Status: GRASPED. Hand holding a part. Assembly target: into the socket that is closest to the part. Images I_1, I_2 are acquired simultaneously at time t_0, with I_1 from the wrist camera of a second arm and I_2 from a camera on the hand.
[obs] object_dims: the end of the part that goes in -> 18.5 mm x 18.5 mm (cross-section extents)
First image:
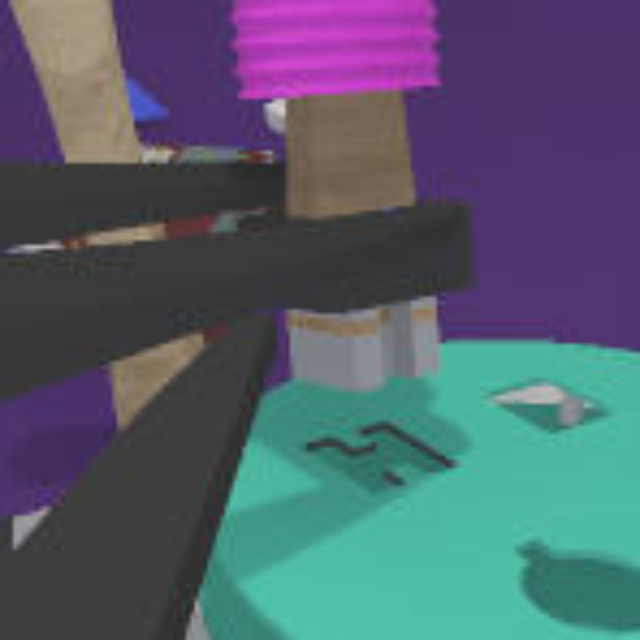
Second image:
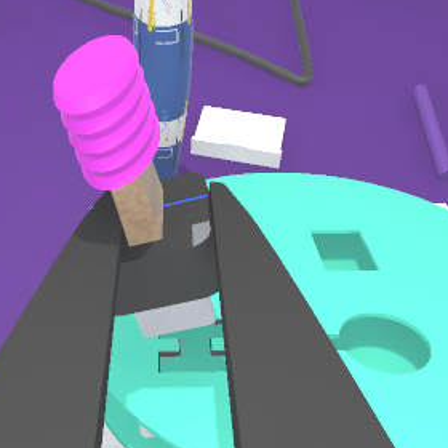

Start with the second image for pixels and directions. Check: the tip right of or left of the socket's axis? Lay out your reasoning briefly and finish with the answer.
Tip at [179, 307], socket at [195, 344]
Gap along the axis ≈ 14.2 mm
Pushed straight in, it lands at [178, 347]
Its miss has a component of 16.3 px left
Scale that way ≈ 3.62 px/mm
Offset = 16.3 / 3.62 = 4.5 mm
Final answer: Left

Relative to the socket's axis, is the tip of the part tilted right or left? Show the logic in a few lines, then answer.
Tip at [179, 307]
50 mm back along its center line: [121, 142]
If it were straight, that would be at [181, 133]
The difference has a component of 60.7 px left
At about 4.5 px/mm, that's 60.7 / 4.5 = 13.5 mm
Its rear end leans asin(13.5 / 50) = 16° that way, so its tip points right
Final answer: Right

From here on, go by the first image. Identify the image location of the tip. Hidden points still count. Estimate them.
[366, 376]

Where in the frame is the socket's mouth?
[380, 455]

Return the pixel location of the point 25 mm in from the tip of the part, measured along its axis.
[355, 236]

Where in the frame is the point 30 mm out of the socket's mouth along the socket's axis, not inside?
[398, 301]

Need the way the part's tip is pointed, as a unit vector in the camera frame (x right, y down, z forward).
[0.05, 0.97, 0.24]

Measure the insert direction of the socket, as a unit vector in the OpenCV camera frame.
[-0.15, 0.90, 0.42]

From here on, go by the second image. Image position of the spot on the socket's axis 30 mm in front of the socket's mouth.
[198, 256]

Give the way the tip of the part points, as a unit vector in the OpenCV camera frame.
[0.28, 0.81, 0.52]

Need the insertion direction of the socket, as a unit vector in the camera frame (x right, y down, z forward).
[0.01, 0.84, 0.54]

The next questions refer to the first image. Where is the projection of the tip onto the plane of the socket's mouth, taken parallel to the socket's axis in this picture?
[359, 446]

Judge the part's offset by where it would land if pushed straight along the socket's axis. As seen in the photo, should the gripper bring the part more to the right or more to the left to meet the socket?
It should bring it more to the right.

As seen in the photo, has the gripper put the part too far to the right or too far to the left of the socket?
It has put it too far to the left.

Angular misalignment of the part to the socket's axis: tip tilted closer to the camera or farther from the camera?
Closer
